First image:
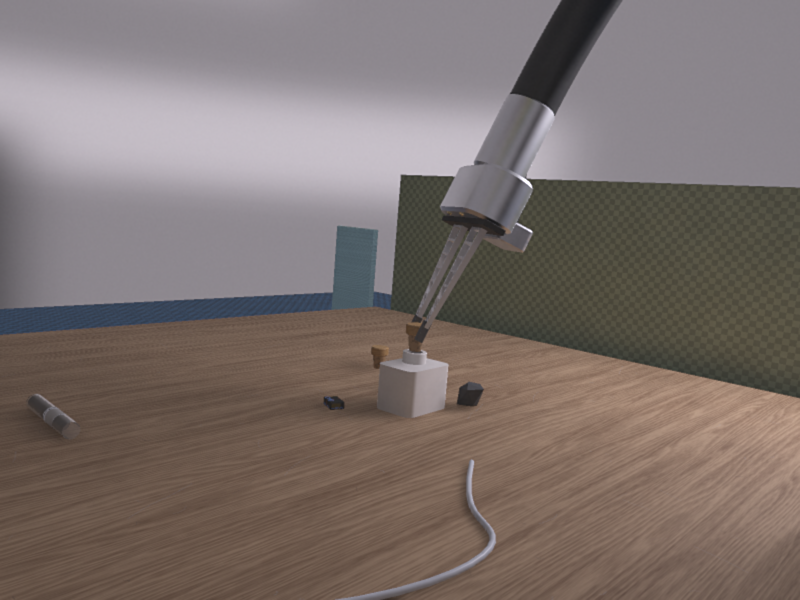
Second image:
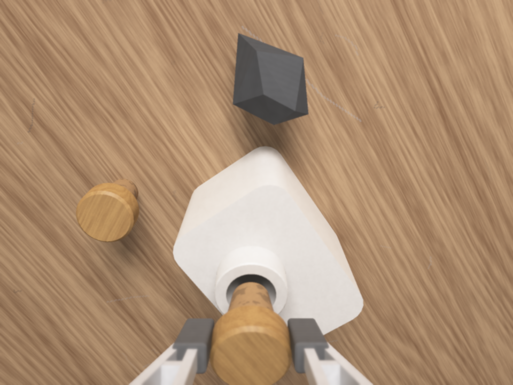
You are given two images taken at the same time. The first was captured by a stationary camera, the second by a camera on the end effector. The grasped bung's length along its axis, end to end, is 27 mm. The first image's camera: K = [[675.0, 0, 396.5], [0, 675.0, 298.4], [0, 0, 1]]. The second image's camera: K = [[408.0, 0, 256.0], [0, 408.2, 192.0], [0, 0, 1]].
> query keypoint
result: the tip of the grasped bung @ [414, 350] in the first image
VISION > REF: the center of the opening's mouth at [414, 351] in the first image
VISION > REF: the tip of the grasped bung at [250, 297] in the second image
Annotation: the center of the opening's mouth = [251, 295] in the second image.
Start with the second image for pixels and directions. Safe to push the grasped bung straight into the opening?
Yes. It's lined up and straight, so push it straight in.
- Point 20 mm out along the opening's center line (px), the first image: [416, 332]
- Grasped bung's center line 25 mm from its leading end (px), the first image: [416, 326]
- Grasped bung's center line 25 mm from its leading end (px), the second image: [250, 356]
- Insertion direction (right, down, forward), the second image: [-0.01, -0.38, 0.93]
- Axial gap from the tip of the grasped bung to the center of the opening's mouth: 1 mm
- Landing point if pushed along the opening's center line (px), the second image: [250, 295]
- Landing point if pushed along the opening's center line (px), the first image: [414, 351]
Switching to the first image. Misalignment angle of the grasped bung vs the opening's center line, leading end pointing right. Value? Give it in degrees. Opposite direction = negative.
0.1
